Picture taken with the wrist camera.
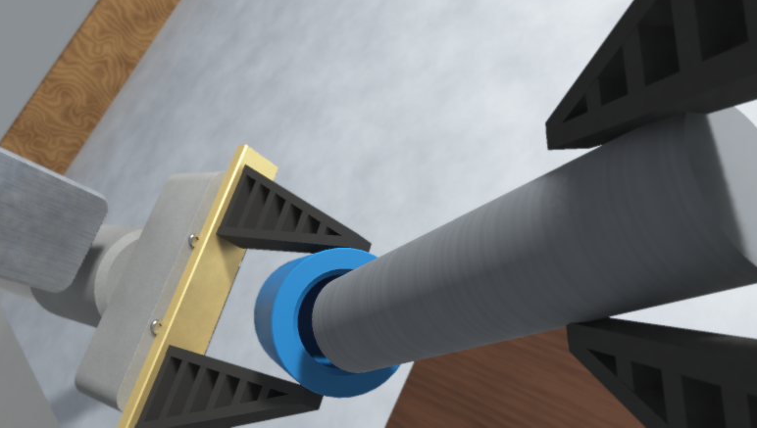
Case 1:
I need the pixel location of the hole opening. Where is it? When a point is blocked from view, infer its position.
(344, 321)

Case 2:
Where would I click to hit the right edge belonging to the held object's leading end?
(394, 324)

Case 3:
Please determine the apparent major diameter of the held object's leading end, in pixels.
98

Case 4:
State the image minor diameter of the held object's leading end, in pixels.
81

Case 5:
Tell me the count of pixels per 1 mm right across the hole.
3.4

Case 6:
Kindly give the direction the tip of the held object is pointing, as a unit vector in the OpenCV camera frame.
[-0.51, 0.36, 0.78]

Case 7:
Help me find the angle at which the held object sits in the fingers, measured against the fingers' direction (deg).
25.1

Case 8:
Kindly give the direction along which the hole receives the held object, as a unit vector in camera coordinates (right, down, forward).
[-0.26, 0.16, 0.95]

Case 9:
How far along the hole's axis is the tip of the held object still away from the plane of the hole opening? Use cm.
Can't tell exactly from nearly end-on: probably 0 to 1.9 cm. A look from the side would help.

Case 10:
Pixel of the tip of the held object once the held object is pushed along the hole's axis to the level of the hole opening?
(345, 321)

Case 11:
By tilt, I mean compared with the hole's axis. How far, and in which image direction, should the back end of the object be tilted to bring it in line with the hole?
15.7° to the left

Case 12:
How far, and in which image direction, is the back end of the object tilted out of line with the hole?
15.7° to the right

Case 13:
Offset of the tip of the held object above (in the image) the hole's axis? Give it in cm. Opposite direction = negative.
0.0

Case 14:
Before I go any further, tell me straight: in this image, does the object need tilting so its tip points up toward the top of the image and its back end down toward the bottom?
Yes

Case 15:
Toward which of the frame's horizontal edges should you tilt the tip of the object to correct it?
Toward the top edge
